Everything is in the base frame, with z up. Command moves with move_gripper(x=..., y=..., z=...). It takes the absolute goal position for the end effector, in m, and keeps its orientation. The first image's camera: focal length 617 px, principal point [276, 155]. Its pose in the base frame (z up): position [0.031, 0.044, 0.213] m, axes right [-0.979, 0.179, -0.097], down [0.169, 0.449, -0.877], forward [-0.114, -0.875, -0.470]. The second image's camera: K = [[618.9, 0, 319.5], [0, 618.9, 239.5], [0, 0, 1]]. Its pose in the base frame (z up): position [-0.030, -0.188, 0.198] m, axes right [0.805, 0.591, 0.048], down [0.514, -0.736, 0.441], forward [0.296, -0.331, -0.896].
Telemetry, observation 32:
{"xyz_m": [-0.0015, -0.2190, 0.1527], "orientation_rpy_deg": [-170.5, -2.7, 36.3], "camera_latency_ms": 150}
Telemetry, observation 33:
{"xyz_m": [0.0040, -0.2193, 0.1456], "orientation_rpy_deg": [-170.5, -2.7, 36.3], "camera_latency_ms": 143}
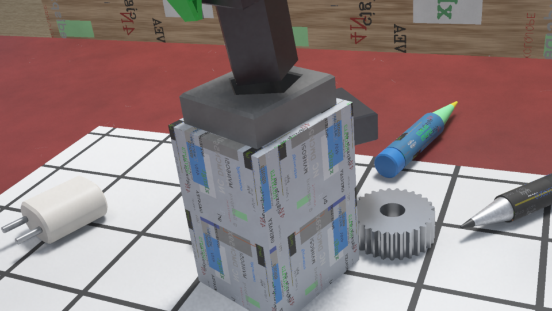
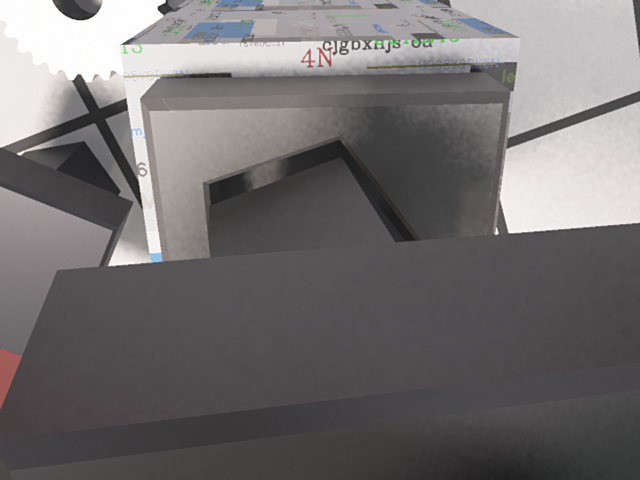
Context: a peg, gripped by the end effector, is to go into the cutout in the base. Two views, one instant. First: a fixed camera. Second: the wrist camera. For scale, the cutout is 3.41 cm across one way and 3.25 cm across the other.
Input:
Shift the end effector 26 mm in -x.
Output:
move_gripper(x=-0.0220, y=-0.2193, z=0.1456)
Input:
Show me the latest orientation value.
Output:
[-170.5, -2.7, 36.3]
